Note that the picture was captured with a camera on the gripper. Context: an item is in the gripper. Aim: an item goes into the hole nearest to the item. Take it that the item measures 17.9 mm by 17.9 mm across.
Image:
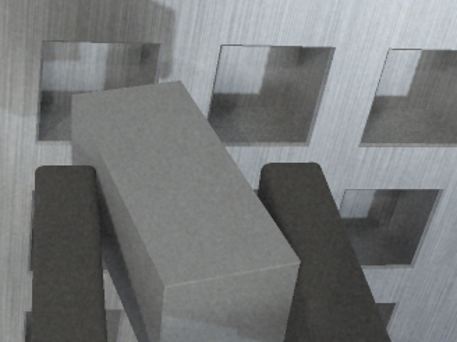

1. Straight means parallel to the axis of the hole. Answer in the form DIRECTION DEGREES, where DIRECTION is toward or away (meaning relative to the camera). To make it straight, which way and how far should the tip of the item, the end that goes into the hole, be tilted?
away 3
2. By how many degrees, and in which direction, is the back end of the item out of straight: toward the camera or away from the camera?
3°, away from the camera
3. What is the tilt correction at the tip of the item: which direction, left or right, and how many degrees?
Right, 7°
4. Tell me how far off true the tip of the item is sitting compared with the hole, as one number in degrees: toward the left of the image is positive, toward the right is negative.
7°
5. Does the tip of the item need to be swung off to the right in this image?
Yes.
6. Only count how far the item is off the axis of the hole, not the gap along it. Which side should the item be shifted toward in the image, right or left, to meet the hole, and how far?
Left, 3 mm
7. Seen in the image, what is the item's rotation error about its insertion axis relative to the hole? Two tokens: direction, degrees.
anticlockwise 5
